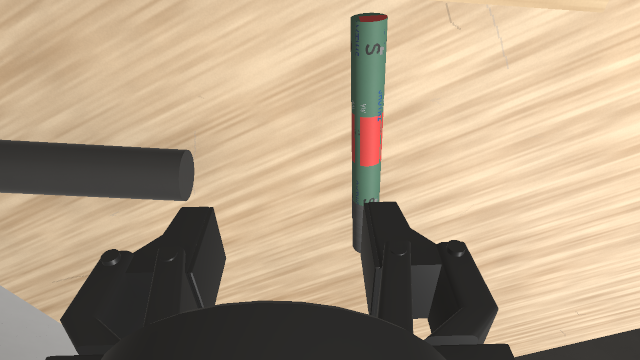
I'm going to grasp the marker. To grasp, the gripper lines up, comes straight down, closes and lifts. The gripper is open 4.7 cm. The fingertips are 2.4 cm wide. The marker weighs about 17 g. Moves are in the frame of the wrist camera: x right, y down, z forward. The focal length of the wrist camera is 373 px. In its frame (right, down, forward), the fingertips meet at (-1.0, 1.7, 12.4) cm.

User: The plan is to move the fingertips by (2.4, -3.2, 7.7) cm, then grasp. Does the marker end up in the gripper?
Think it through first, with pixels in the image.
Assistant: Open fingertips: (302, 154) and (389, 151)
Their height above the table: 0.8 cm
Way in: clear.
The fingers overlap it by 0.8 cm from their tips.
Width at the pads: 1.5 cm
Once gripped, the pads press on it about 5° from head-on.
Weight: about 17 g
Center of mass: (366, 154), 0.2 cm horizontally from the middle of where it's gripped
The pads can hold that.
Answer: Yes
